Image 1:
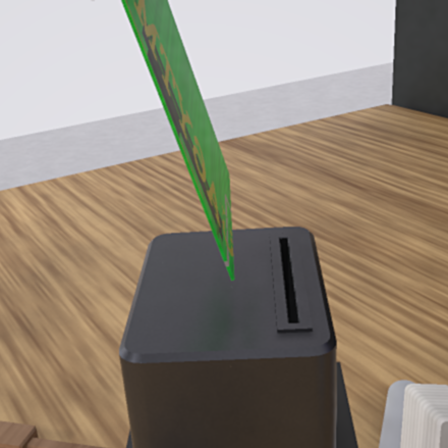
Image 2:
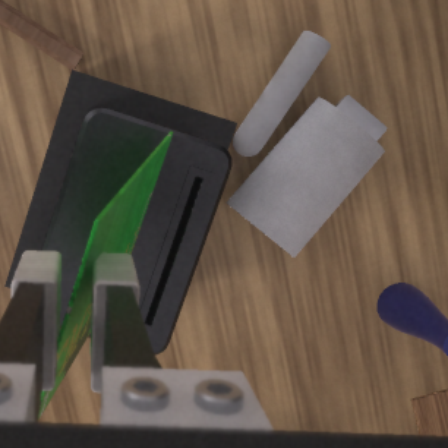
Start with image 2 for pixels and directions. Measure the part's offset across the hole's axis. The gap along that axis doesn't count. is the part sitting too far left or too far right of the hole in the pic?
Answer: too far left

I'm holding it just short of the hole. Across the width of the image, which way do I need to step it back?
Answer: To the right.

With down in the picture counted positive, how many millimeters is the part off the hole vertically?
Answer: -18.2 mm

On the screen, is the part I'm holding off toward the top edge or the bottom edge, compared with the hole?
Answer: top

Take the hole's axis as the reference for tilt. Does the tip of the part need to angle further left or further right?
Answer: Further left

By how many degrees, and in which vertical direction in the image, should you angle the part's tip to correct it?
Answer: 8° down

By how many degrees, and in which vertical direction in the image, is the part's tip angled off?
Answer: 8° up

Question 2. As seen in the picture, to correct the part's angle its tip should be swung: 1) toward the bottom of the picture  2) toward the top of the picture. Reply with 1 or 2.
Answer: 1

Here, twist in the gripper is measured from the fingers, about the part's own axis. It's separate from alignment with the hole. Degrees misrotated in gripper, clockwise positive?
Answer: +15°
